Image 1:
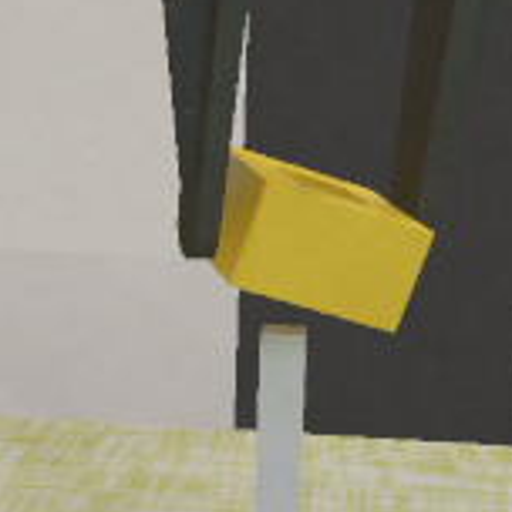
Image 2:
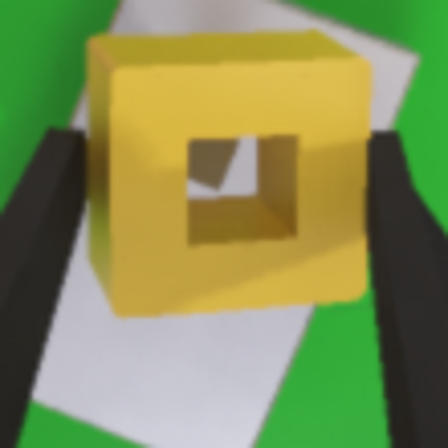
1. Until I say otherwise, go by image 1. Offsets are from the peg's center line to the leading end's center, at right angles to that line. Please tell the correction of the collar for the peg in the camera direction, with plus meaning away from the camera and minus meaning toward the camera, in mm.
-2.5 mm
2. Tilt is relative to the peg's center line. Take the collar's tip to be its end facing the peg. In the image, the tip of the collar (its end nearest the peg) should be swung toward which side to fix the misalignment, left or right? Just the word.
right
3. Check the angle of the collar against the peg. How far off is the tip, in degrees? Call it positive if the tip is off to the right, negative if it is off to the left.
-18°
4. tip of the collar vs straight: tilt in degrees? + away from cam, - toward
+2°
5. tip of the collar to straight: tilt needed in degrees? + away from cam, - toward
-2°
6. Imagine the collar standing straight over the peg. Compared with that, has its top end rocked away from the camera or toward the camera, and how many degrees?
Toward the camera, 2 degrees.
